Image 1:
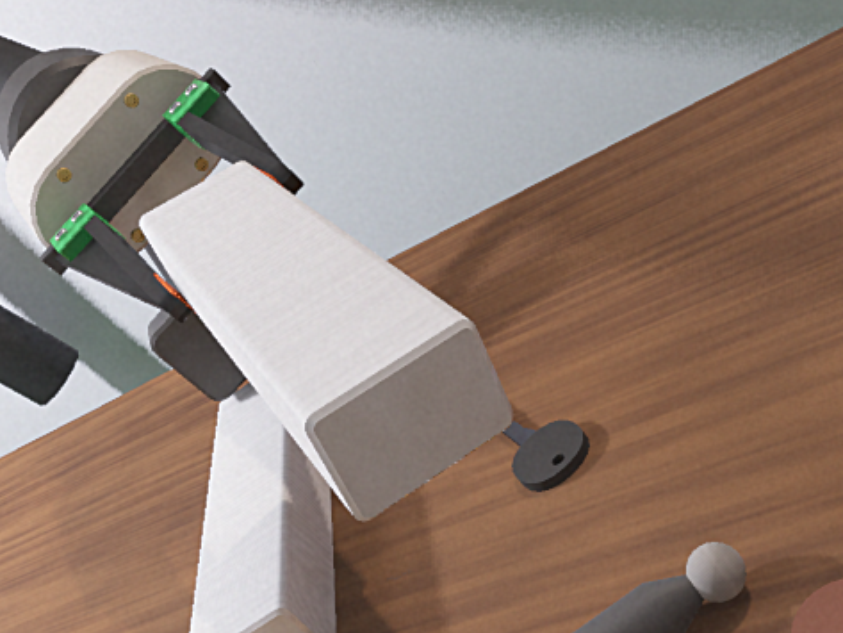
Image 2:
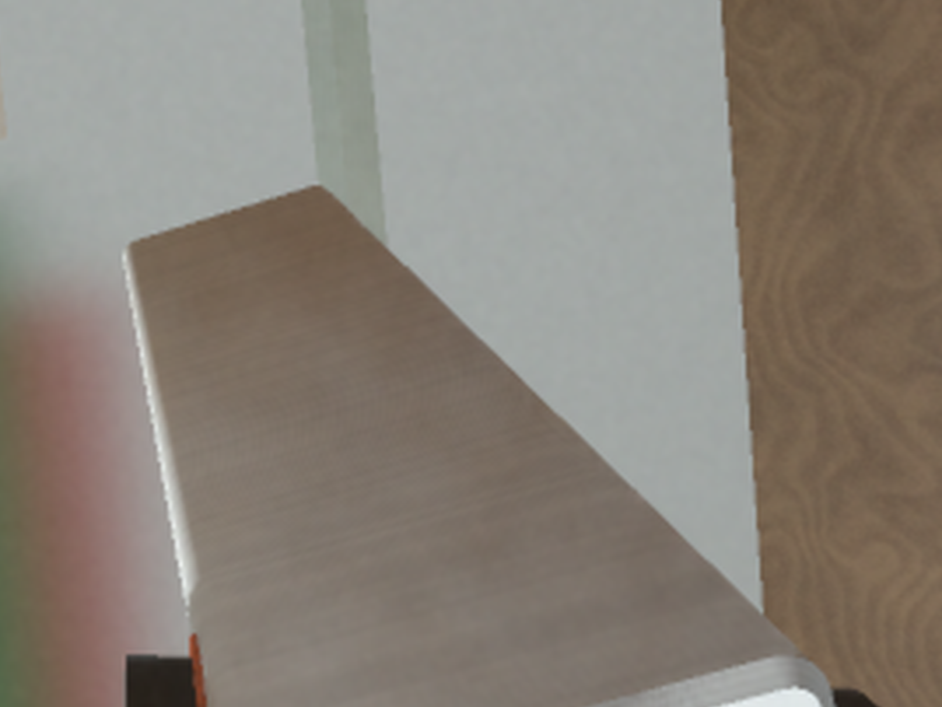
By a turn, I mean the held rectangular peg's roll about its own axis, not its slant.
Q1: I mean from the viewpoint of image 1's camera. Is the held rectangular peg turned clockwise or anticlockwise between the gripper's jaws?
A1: clockwise
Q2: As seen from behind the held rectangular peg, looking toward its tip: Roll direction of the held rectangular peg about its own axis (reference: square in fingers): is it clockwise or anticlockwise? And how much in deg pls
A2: anticlockwise, 18.6°
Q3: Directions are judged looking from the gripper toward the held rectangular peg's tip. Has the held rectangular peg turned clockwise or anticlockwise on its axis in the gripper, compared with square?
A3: anticlockwise
